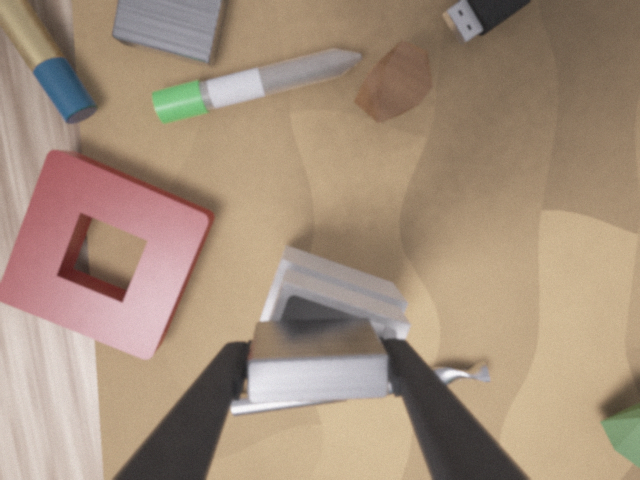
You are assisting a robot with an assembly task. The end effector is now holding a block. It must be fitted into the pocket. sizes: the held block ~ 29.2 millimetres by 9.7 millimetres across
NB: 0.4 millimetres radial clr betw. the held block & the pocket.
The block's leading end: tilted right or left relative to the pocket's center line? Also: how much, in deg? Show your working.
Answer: Leading end at (313, 336)
20 mm back along its center line: (317, 371)
If it were straight, that would be at (315, 370)
The difference has a component of 2.4 px right
At about 4.71 px/mm, that's 2.4 / 4.71 = 0.5 mm
Its back end leans asin(0.5 / 20) = 1° that way, so its leading end points left
So: Left, 1 degree
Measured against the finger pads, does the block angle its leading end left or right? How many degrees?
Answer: Left, 2 degrees
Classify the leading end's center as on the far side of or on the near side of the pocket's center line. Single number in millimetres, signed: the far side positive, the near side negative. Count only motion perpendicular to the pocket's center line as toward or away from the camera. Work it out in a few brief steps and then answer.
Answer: Leading end at (313, 336), pocket at (338, 330)
Gap along the axis ≈ 0.6 mm
Pushed straight in, it lands at (313, 335)
Its miss has a component of 2.0 px to the far side
Scale that way ≈ 3.73 px/mm
Offset = 2.0 / 3.73 = 0.5 mm
So: 0.5
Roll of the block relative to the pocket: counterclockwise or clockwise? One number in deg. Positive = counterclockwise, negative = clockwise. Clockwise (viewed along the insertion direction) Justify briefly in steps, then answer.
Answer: Across its leading end, its midline runs from (258, 338) to (367, 334)
Matched to the pocket, that would run from (261, 319) to (364, 353)
So it's rolled about 21° counterclockwise
So: 21
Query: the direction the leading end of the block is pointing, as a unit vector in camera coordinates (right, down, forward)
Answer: [-0.06, -0.16, 0.98]
